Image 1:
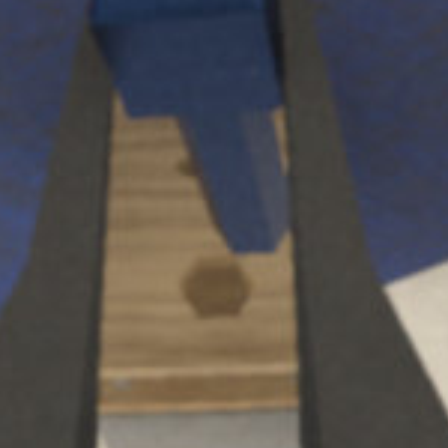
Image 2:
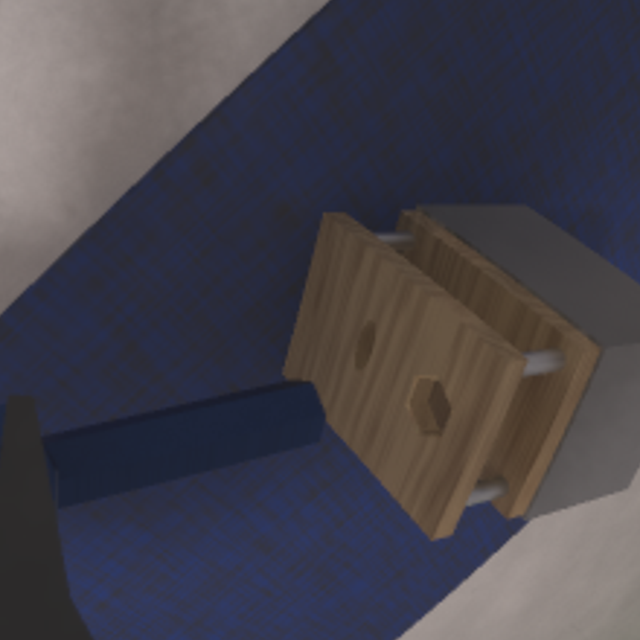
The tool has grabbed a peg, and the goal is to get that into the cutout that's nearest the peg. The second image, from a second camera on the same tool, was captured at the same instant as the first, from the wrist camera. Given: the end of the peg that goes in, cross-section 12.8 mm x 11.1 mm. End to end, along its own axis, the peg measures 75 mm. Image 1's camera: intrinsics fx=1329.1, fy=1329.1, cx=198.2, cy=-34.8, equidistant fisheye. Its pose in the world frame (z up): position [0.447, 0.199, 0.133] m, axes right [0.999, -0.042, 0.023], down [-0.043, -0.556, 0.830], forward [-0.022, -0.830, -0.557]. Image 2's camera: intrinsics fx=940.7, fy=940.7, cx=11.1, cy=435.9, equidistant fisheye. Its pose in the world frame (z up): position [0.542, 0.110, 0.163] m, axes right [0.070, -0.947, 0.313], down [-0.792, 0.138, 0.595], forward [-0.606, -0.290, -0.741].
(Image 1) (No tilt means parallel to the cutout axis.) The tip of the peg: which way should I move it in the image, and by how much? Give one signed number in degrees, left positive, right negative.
6°
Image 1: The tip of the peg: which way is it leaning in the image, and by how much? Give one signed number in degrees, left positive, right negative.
-6°
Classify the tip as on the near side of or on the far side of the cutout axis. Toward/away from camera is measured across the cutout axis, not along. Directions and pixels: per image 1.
near side
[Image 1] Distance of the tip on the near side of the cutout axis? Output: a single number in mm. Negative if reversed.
2.9
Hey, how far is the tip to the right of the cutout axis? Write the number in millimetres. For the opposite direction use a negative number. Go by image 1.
6.5
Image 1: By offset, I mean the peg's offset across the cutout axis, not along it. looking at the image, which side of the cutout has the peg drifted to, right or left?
right
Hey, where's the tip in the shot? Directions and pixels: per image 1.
(253, 220)
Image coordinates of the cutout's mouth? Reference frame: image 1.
(216, 285)
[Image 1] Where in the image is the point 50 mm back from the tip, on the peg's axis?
(207, 59)
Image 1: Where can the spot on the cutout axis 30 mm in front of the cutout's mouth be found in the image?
(211, 220)
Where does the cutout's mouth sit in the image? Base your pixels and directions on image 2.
(428, 406)
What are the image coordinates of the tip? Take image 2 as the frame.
(307, 410)
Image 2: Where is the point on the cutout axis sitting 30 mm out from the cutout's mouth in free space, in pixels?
(315, 425)
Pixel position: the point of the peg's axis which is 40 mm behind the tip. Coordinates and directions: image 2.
(107, 458)
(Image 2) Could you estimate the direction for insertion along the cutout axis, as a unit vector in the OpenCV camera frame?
[0.95, -0.14, 0.29]
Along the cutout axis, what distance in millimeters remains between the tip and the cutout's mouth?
35.8 mm
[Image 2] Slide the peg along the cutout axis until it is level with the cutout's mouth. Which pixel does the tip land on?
(445, 388)
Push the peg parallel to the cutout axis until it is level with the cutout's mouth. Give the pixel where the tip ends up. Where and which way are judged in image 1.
(254, 298)
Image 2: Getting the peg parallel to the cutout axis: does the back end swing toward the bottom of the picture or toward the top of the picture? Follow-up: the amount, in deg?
up, 4°
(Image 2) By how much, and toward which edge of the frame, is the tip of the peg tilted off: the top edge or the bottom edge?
4° toward the top edge
